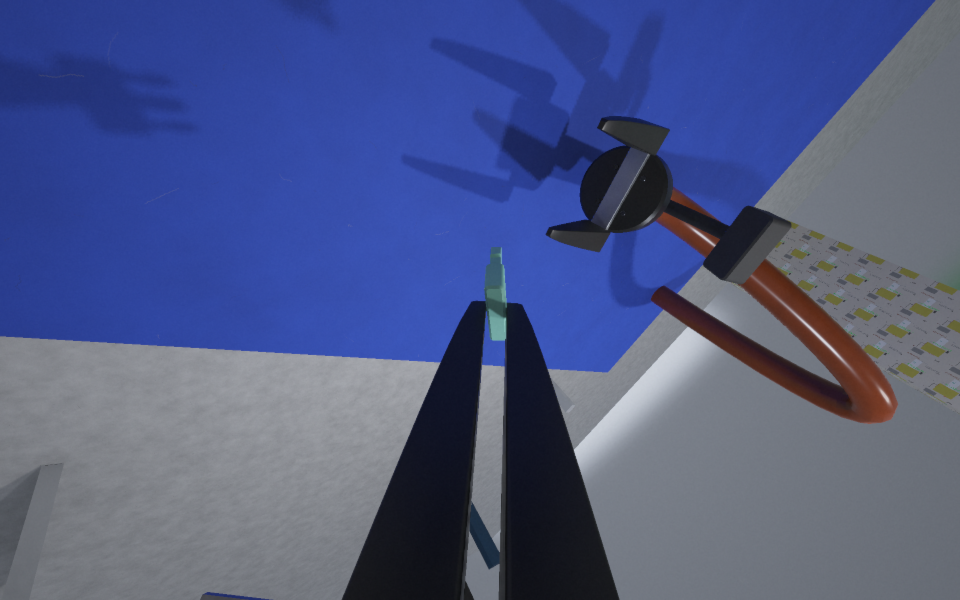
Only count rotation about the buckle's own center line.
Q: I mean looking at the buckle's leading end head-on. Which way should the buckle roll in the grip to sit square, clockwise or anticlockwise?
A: Anticlockwise

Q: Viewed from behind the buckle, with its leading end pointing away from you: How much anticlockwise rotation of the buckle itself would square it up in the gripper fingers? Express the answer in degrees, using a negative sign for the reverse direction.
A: -6.8

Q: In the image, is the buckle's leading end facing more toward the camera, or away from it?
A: Away

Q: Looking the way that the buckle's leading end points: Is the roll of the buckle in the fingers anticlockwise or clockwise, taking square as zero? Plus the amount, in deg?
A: Anticlockwise, 6.8°
